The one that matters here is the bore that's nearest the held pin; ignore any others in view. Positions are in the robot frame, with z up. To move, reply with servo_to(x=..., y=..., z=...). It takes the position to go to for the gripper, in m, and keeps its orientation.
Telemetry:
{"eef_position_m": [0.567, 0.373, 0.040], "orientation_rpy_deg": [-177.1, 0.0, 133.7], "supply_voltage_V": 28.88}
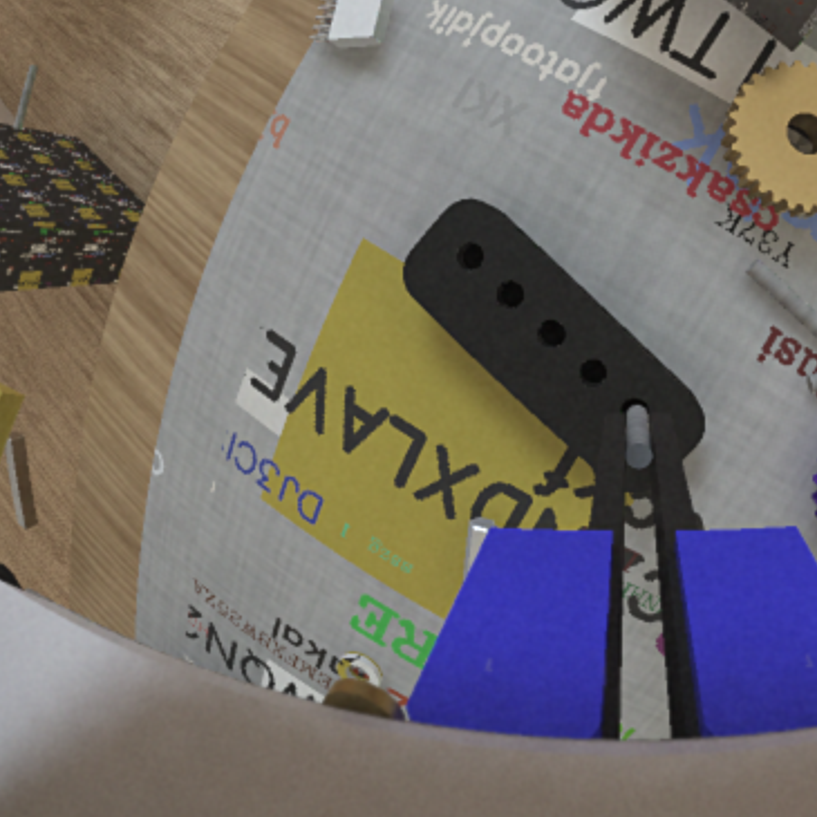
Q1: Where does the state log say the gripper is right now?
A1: [0.567, 0.373, 0.040]

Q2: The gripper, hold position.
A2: servo_to(x=0.567, y=0.373, z=0.040)

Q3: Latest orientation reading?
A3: [-177.1, 0.0, 133.7]
